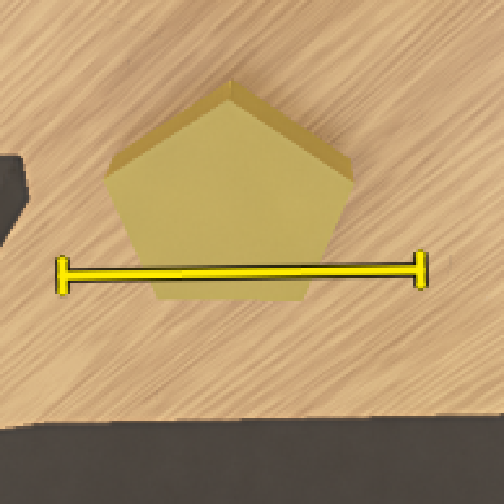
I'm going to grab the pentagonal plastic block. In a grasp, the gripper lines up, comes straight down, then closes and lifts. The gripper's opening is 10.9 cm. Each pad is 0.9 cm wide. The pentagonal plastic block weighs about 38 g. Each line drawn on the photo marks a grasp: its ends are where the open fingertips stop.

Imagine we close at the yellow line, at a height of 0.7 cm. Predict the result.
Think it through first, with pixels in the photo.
Open fingertips: (62, 275) and (420, 269)
Way in: clear.
The fingers overlap it by 0.7 cm from their tips.
Width at the pads: 4.8 cm
Once gripped, the pads press on it about 20° from head-on.
Weight: about 38 g
Center of mass: (231, 203), 2.6 cm horizontally from the middle of where it's gripped
The pads can hold that.
Answer: It's held firmly, and lifts cleanly.
